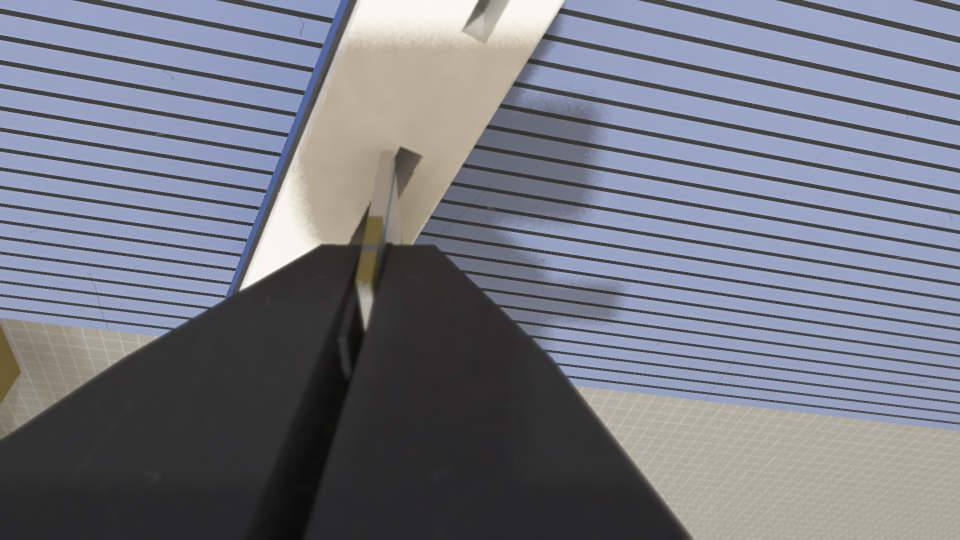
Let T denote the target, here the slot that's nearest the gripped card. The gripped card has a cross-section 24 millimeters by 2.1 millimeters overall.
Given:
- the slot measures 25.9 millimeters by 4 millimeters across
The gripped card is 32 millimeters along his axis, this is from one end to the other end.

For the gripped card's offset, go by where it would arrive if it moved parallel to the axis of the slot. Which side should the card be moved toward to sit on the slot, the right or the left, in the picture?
left

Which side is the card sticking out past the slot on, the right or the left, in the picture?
right

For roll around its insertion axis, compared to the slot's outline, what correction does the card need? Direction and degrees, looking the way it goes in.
Clockwise 28°

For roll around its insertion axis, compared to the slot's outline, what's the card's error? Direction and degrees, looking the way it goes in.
Counterclockwise 28°

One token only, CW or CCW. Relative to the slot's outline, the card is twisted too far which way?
CCW
